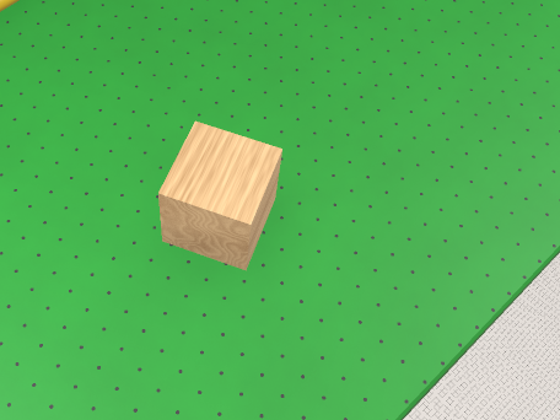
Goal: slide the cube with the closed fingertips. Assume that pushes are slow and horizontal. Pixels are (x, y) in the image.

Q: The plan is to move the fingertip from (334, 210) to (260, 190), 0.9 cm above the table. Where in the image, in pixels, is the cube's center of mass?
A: (220, 196)

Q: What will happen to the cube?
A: It slides, and turns counterclockwise by about 10° (seen from above).
